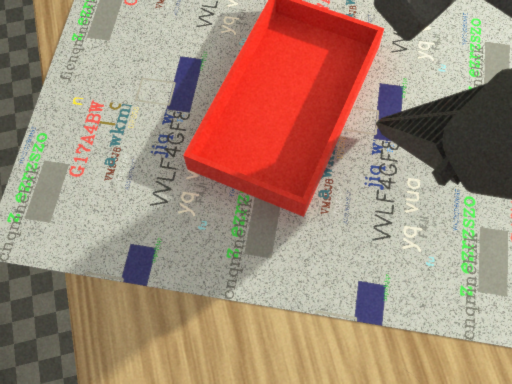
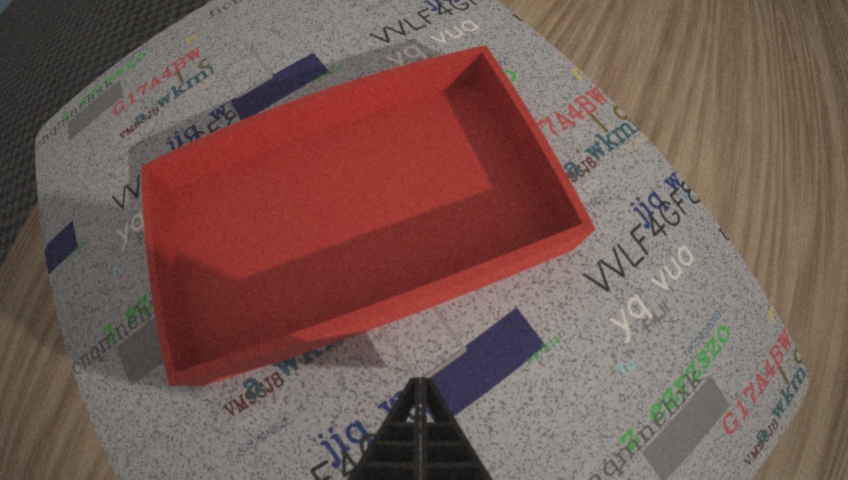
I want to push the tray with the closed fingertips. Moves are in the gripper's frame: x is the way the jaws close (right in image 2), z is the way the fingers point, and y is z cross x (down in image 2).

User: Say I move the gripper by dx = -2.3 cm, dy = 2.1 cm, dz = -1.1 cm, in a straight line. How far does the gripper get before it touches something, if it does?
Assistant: All the way
